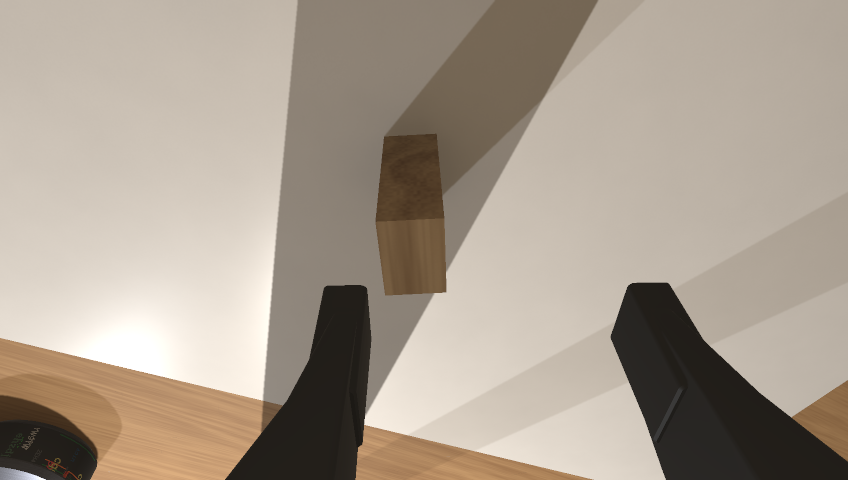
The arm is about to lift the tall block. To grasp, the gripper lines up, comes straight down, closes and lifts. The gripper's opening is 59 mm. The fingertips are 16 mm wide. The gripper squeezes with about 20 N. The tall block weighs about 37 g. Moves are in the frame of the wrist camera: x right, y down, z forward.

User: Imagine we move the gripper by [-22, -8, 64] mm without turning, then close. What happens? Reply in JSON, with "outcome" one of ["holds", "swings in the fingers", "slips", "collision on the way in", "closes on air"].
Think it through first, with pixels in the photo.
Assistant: Open fingertips: [328, 266] and [490, 264]
Their height above the table: 76 mm
Way in: clear.
Between the pads: nothing. They close 7 mm short of it.
Answer: {"outcome": "closes on air"}

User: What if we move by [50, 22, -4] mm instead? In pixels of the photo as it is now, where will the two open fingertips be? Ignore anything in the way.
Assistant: [588, 410] and [842, 407]

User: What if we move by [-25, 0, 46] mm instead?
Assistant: [309, 293] and [488, 291]

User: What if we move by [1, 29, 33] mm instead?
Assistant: [385, 395] and [579, 392]

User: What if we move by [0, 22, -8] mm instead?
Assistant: [365, 419] and [632, 416]
